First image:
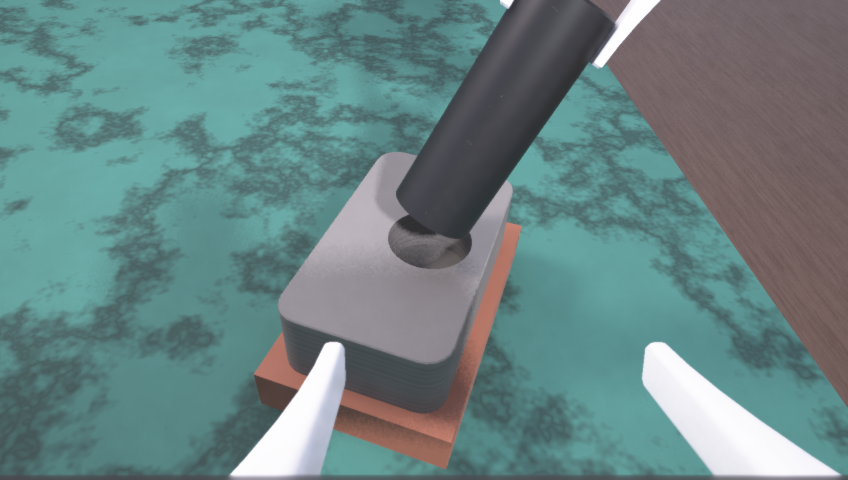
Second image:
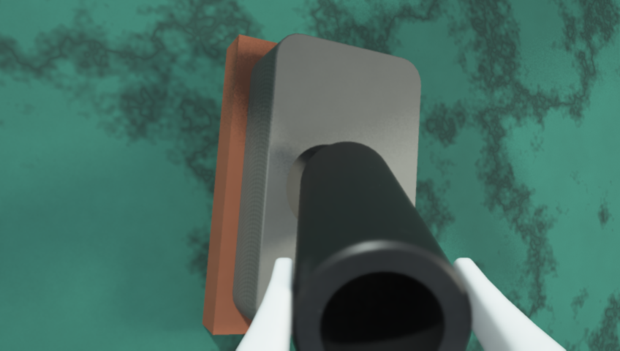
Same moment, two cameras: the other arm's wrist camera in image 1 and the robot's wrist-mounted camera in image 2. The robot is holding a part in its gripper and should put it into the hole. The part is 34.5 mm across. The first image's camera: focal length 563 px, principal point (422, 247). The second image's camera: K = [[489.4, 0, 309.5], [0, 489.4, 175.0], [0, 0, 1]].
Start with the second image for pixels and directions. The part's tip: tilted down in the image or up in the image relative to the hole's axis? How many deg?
Up, 16.7°

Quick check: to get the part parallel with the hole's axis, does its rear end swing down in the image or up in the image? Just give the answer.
Up

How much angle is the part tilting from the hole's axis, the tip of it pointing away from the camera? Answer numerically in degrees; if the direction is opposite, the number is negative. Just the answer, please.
25.7
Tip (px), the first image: (432, 212)
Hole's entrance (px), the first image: (430, 238)
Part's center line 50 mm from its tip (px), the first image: (501, 107)
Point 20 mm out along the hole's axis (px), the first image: (433, 202)
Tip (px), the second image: (346, 186)
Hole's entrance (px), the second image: (328, 188)
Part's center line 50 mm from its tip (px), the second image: (359, 237)
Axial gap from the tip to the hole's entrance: 15.3 mm
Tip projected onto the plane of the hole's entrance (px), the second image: (328, 188)
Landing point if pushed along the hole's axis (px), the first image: (429, 239)
